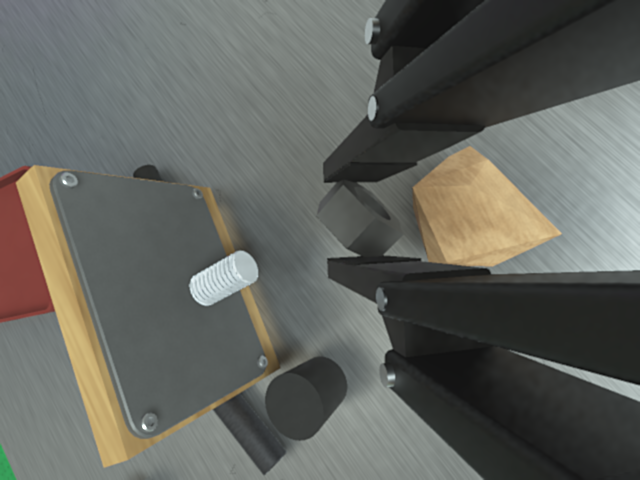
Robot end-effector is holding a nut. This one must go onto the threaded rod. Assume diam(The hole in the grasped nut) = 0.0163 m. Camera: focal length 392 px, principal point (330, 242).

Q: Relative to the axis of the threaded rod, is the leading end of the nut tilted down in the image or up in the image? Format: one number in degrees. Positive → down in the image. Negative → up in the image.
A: 19

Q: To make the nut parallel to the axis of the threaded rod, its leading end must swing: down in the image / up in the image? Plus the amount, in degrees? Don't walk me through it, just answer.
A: Up, 19°

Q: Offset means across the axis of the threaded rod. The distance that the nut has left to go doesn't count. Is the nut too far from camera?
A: No

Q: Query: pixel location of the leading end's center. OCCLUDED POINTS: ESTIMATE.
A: (346, 232)

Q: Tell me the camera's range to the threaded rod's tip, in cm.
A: 17.4 cm

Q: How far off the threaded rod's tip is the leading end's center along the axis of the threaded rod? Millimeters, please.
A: 53.9 mm

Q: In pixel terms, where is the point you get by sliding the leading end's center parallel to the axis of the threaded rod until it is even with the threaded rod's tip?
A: (235, 289)
